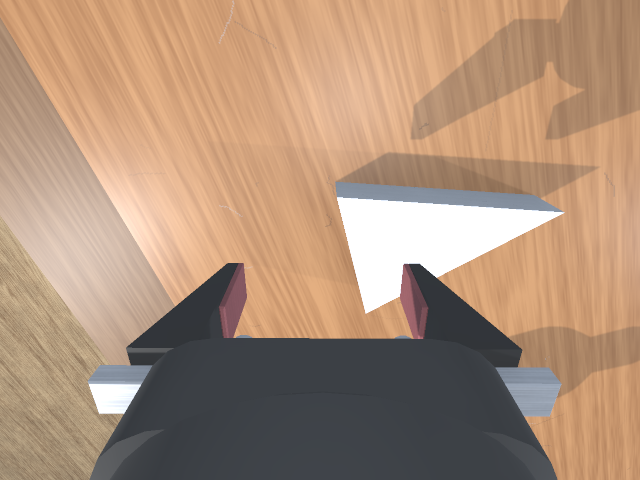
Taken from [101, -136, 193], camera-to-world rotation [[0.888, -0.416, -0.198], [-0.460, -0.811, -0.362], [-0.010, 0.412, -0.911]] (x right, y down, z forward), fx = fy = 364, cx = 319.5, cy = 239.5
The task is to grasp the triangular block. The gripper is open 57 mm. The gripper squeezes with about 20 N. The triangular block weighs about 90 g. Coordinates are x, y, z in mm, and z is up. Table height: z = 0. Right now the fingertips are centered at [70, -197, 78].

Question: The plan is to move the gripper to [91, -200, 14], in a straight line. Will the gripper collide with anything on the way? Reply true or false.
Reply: true

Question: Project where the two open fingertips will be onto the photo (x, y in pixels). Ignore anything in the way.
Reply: [306, 204] and [416, 204]

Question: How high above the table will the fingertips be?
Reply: 14 mm
